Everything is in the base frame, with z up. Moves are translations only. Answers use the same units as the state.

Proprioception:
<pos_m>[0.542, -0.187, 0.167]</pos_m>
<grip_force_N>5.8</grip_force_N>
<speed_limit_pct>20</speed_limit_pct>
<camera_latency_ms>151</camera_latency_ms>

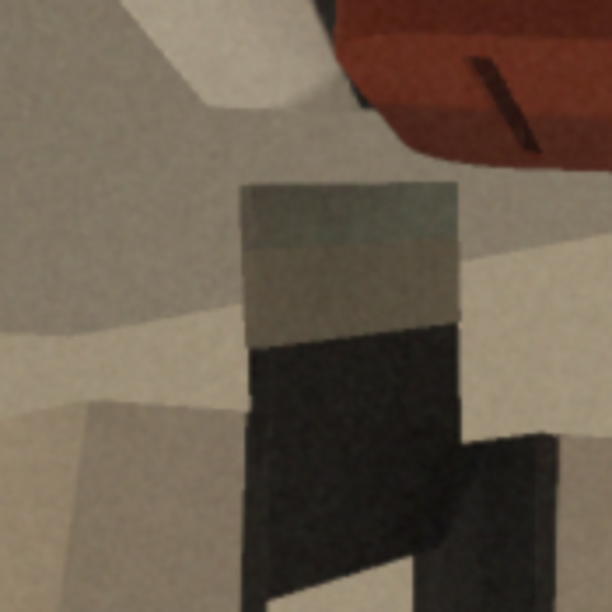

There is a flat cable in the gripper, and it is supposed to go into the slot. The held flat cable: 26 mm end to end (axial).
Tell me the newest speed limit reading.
20%
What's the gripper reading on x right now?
0.542
